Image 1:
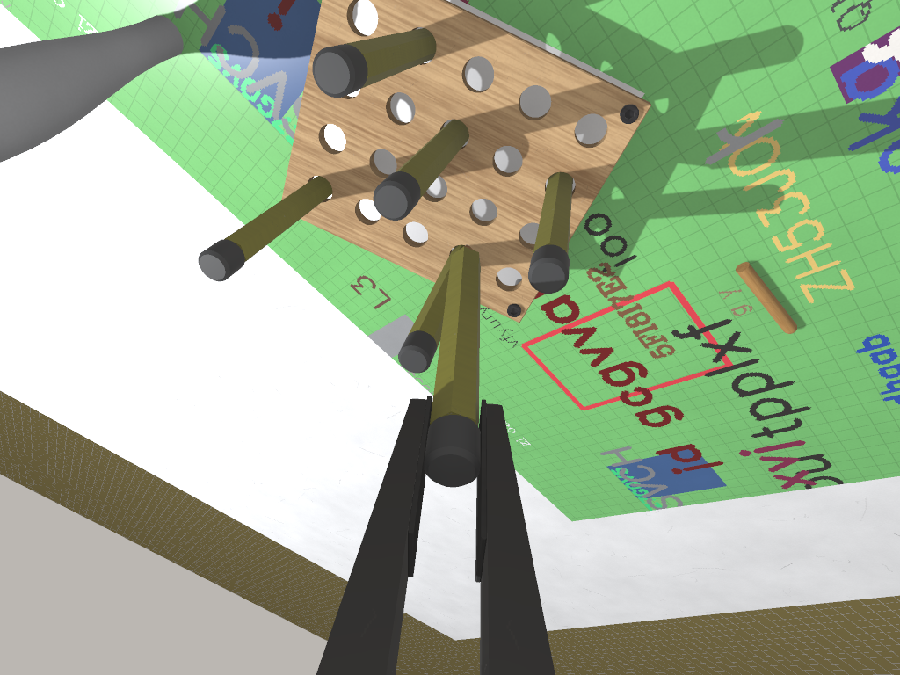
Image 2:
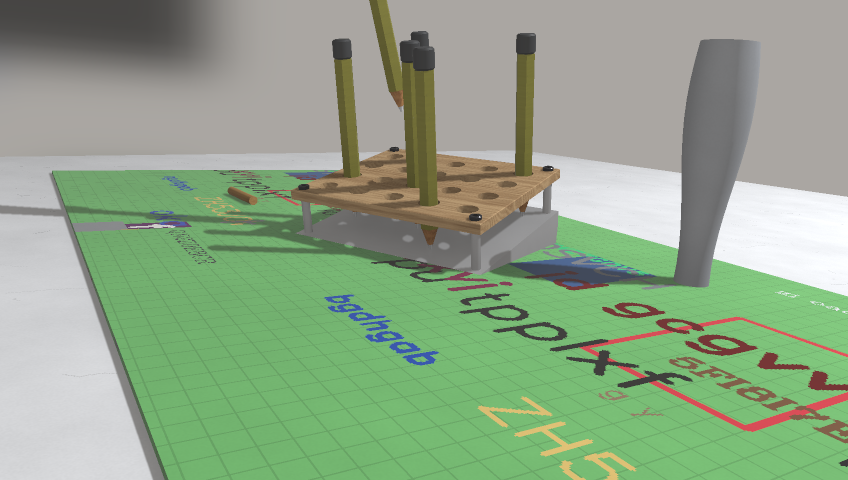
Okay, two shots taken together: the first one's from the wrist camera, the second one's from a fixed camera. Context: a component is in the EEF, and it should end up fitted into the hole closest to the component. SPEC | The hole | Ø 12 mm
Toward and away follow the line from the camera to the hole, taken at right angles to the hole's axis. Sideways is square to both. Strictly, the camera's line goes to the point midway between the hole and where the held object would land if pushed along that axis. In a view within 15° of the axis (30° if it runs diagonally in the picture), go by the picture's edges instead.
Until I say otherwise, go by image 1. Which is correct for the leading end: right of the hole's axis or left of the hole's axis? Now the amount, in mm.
0 mm

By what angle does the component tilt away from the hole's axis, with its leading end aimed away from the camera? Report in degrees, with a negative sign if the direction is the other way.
4

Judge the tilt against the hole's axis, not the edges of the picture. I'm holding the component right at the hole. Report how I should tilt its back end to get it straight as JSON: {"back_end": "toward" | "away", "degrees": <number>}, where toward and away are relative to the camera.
{"back_end": "away", "degrees": 4}

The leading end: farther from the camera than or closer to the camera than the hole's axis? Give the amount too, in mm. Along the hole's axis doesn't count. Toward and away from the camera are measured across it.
0 mm

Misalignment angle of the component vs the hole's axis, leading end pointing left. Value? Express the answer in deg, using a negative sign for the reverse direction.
8

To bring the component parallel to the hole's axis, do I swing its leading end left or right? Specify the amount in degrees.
8 deg right

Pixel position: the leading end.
(467, 245)

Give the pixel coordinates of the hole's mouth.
(483, 212)

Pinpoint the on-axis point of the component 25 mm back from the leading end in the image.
(465, 276)

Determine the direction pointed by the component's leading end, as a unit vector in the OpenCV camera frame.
[0.06, -0.54, 0.84]

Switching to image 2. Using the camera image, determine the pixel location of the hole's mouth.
(404, 169)

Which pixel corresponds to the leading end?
(401, 111)

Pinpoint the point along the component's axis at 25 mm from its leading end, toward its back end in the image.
(392, 70)

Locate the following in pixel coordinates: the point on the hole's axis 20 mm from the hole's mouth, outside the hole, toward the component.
(402, 138)

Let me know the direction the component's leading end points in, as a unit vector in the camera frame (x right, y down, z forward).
[0.20, 0.91, 0.35]

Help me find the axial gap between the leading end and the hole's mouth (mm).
36

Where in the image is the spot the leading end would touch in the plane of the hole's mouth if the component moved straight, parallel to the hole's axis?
(404, 169)

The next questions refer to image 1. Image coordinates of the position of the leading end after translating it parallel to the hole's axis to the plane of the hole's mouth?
(483, 211)
